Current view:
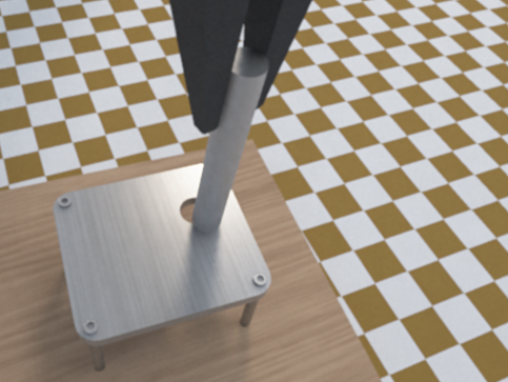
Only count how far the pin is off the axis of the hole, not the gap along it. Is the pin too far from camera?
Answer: No
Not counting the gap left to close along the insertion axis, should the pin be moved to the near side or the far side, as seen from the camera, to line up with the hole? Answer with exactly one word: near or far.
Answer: far
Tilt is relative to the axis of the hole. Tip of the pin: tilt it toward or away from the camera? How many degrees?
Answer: Toward, 3°
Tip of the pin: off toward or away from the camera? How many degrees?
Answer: Away, 3°
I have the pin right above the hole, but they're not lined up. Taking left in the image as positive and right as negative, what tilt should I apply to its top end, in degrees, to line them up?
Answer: 3°
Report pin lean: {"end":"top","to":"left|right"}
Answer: {"end":"top","to":"right"}
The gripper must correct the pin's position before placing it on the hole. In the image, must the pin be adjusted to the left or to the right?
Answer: To the left
